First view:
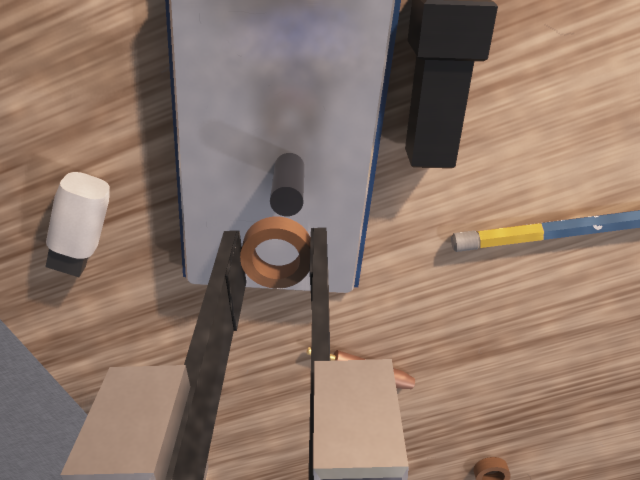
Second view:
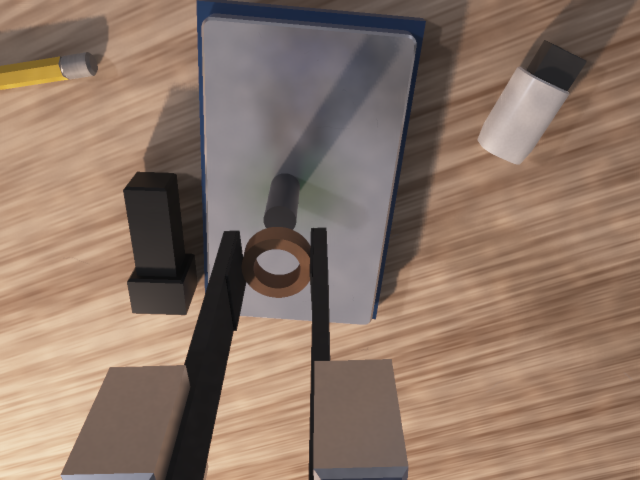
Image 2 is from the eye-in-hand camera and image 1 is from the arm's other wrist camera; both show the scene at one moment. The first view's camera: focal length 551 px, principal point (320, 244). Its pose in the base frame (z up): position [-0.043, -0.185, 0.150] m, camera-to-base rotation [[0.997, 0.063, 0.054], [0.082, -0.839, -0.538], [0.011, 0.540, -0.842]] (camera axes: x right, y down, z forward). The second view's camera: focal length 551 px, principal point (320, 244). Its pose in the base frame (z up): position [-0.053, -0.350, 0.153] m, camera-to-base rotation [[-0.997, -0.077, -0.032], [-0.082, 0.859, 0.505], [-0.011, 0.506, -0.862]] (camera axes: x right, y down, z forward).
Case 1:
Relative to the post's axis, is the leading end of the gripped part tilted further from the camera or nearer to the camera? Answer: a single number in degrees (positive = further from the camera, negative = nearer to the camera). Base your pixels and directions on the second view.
-1
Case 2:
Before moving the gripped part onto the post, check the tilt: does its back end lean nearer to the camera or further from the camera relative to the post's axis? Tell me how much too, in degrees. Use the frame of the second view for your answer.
further, 1 degree
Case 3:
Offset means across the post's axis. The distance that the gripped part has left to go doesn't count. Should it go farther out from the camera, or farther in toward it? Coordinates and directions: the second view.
Farther out from the camera, 1.6 mm.
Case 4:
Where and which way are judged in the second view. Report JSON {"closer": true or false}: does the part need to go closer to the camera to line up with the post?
{"closer": false}
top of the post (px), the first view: (286, 201)
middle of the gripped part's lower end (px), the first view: (277, 246)
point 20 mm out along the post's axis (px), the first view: (283, 235)
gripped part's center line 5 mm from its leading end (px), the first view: (276, 256)
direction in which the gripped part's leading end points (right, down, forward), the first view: [0.00, -0.52, 0.85]
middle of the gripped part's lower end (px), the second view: (278, 255)
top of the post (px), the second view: (279, 220)
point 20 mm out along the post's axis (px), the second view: (274, 253)
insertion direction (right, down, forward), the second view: [0.01, -0.51, 0.86]
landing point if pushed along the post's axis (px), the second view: (284, 217)
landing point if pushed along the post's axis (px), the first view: (281, 205)
